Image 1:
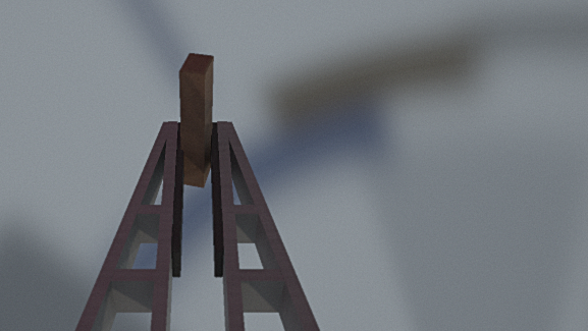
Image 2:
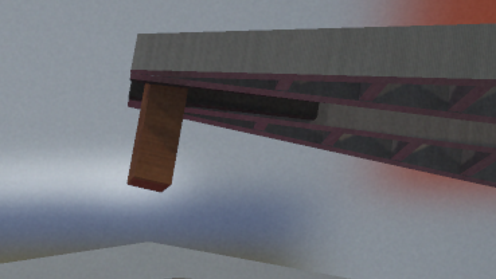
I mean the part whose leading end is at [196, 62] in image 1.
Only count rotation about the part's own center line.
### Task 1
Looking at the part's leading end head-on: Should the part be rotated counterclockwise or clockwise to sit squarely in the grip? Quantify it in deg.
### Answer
Counterclockwise, 14°

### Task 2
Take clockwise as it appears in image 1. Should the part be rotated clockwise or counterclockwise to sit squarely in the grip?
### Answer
Counterclockwise

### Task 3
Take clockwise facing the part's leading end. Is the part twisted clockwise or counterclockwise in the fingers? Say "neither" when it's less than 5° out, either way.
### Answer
Clockwise

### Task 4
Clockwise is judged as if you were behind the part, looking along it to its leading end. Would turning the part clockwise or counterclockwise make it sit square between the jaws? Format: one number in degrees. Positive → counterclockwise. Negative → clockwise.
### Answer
-14
